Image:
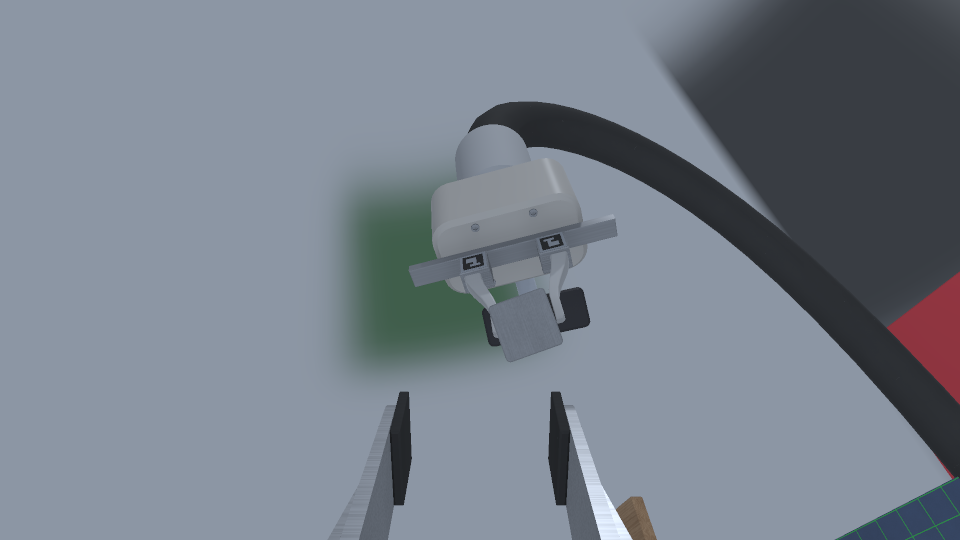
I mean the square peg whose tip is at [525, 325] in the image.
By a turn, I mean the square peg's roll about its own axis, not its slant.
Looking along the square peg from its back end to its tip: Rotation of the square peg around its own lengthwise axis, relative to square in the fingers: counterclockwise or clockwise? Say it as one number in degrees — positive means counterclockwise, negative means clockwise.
-6
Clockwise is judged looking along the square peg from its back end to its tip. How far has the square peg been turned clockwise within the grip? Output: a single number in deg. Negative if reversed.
6
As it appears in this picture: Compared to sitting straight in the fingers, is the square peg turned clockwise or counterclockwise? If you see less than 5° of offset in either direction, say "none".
counterclockwise
